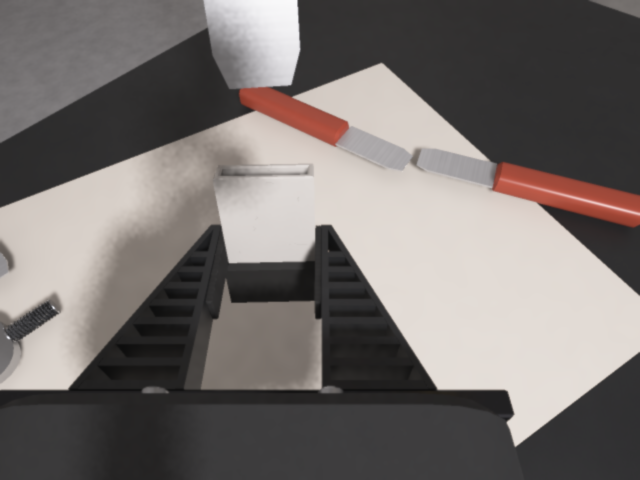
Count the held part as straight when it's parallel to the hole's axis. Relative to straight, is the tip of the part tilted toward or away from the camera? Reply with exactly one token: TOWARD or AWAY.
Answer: TOWARD
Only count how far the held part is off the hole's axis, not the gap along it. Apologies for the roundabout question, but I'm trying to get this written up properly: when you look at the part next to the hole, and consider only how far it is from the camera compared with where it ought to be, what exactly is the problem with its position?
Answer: It's too far from the camera
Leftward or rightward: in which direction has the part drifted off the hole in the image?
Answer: Rightward
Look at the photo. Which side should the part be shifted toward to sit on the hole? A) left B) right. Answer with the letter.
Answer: A
